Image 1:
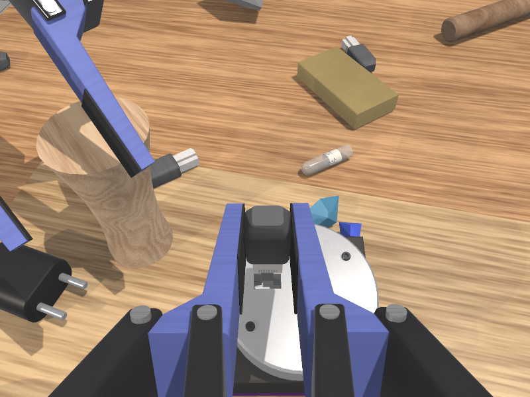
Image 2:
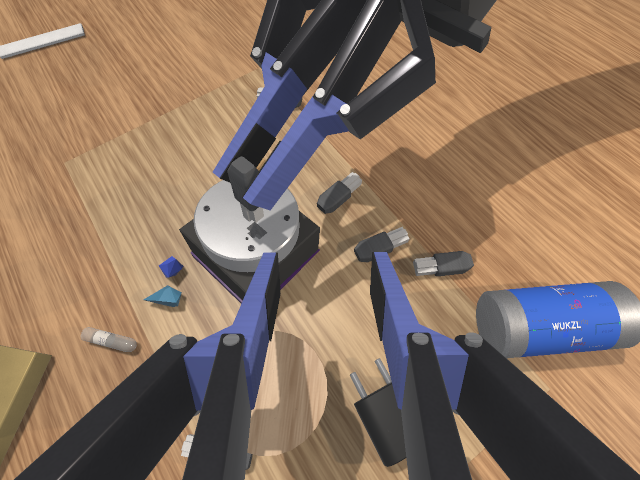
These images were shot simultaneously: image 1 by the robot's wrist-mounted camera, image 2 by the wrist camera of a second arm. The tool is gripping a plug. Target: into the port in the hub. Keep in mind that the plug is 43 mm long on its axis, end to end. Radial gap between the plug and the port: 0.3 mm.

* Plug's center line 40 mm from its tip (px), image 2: (243, 168)
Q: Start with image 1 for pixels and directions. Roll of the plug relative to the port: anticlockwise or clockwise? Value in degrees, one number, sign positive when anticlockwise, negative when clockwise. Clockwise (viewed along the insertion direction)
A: 0
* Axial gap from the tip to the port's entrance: 18 mm
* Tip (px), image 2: (253, 214)
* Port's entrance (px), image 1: (267, 281)
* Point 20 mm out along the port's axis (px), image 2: (253, 212)
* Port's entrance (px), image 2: (256, 230)
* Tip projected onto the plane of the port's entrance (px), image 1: (267, 281)
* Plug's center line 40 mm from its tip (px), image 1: (267, 219)
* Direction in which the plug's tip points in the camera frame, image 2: [-0.05, 0.49, 0.87]
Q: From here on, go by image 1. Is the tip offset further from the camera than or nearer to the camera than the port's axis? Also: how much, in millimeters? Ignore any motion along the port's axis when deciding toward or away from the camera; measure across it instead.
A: 0 mm
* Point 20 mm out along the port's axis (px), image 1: (267, 263)
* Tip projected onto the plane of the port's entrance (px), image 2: (256, 230)
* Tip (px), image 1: (267, 265)
